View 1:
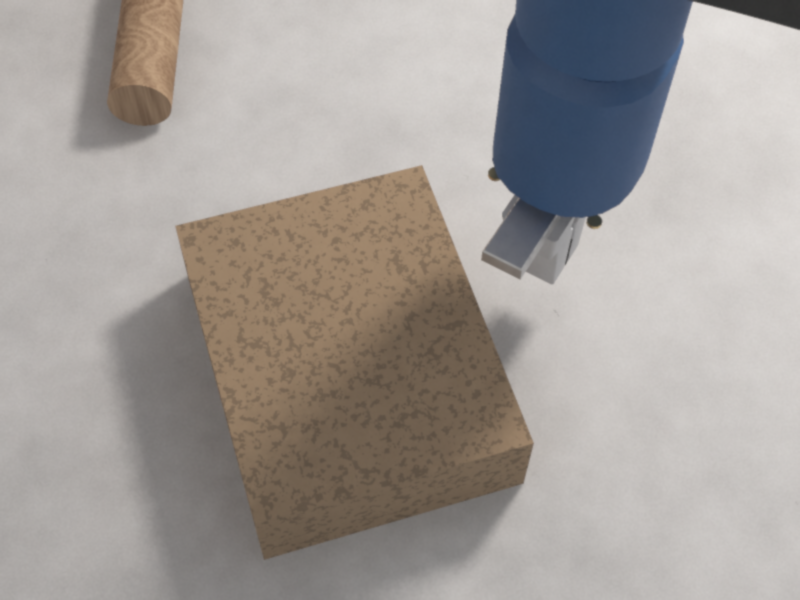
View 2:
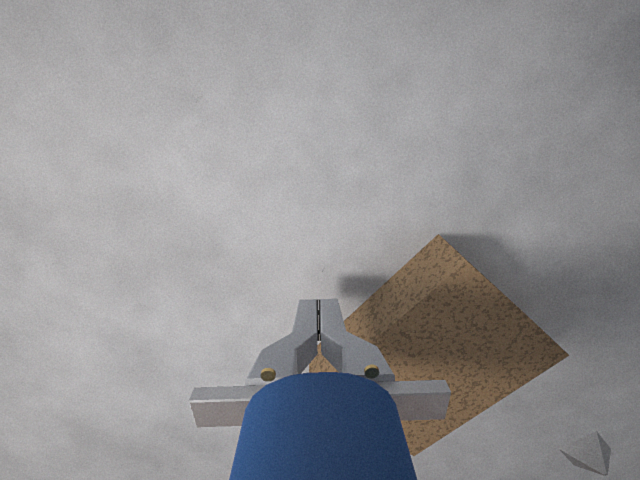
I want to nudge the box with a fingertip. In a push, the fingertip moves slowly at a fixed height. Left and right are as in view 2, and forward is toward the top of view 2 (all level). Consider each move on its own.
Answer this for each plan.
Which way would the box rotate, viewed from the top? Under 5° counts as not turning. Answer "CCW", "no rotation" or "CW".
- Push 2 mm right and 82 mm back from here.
CCW
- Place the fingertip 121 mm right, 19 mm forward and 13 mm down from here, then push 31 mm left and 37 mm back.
no rotation
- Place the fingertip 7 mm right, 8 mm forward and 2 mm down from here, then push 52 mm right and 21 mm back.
CW
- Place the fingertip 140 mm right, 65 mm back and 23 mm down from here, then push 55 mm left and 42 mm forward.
CCW
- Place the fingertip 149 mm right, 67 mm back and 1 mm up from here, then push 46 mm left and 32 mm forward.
CCW
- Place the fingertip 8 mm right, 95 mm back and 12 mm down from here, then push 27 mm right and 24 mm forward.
no rotation
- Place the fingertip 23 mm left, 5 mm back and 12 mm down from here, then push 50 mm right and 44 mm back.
CCW
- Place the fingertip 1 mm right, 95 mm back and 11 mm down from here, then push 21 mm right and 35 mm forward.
CW
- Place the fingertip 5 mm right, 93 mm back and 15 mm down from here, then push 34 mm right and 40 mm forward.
CW
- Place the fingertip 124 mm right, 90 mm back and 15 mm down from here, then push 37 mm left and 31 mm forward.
no rotation
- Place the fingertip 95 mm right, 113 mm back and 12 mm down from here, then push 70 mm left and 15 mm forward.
CW
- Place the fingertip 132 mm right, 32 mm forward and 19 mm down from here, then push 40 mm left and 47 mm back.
no rotation
